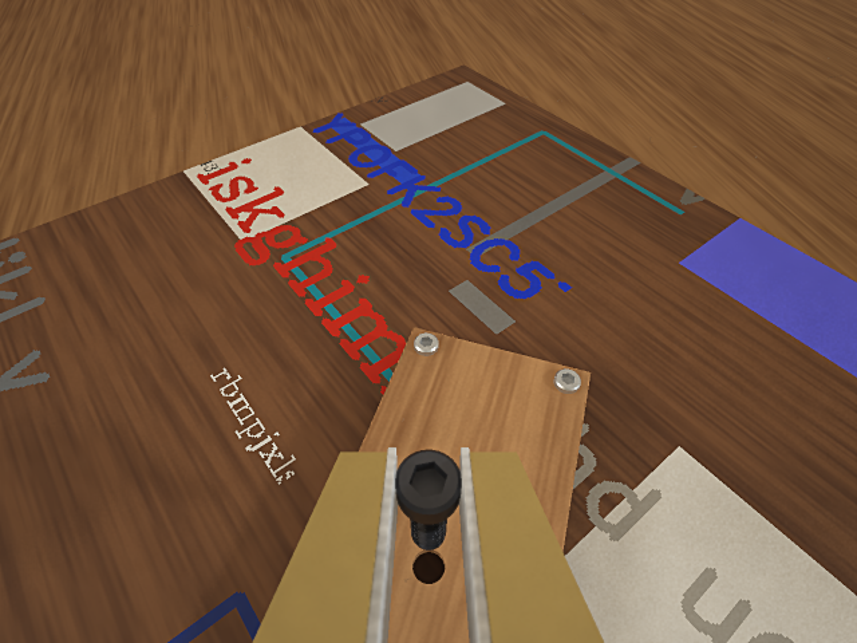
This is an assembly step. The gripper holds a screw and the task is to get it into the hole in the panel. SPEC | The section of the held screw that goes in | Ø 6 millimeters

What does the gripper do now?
It's lined up and straight, so slide it straight in.
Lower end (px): (428, 533)
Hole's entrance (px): (428, 566)
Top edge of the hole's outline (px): (428, 549)
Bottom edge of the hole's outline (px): (428, 584)
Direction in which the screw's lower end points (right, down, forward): [0.00, 0.63, 0.77]

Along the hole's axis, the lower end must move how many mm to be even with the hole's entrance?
Hard to tell when looking along the axis: about 13 to 25 mm. A side view would help.
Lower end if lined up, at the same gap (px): (428, 533)
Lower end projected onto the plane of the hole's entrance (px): (428, 566)
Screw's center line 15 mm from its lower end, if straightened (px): (428, 500)
